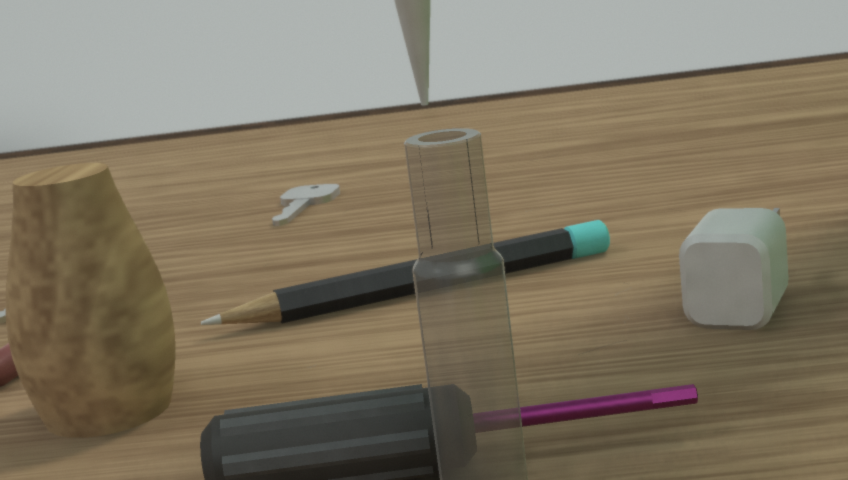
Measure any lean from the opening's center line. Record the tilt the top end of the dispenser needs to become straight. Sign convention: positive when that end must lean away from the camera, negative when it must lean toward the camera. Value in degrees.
11°
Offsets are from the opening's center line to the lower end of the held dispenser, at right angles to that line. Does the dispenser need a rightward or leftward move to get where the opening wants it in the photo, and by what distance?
Rightward, 2.5 mm
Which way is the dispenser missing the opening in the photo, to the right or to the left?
It's missing it to the left.
